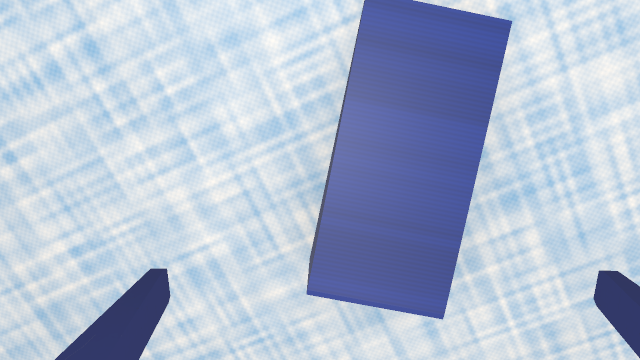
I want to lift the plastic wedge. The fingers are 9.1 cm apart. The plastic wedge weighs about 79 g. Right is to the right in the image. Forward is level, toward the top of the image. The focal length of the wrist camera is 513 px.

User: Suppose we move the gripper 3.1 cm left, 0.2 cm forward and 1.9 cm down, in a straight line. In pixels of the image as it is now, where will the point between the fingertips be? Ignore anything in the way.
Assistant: (247, 236)

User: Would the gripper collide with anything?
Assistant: No

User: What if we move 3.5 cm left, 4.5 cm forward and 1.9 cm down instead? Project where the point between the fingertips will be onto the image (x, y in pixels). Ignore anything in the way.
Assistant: (220, 55)

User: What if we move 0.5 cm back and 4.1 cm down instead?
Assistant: (367, 224)

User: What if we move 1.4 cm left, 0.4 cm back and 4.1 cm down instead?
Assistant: (319, 221)

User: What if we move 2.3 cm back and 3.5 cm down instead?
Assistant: (366, 288)
